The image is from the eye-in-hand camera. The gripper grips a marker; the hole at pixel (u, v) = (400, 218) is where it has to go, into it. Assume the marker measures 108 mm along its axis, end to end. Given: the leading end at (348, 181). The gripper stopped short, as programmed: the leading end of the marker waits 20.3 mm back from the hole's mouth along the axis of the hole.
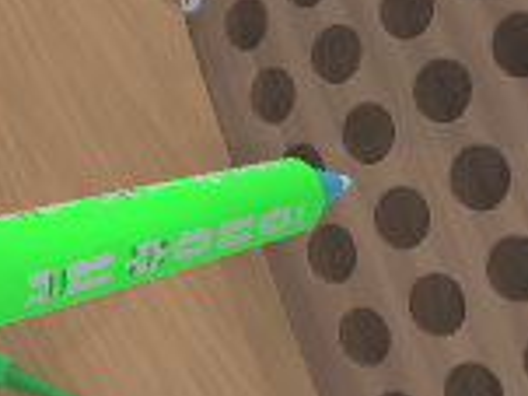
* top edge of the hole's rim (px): (398, 186)
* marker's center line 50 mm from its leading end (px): (170, 226)
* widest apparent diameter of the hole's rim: 64 px
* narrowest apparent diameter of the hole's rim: 55 px
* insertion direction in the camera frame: [0.48, -0.02, 0.88]
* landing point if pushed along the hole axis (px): (398, 181)
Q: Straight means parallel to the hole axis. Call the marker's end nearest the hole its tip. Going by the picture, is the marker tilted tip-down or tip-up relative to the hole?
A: tip-up
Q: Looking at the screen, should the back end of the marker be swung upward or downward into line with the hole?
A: upward
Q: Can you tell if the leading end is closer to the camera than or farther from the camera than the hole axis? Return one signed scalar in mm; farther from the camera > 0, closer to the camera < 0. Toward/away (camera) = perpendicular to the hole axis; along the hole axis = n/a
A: 0
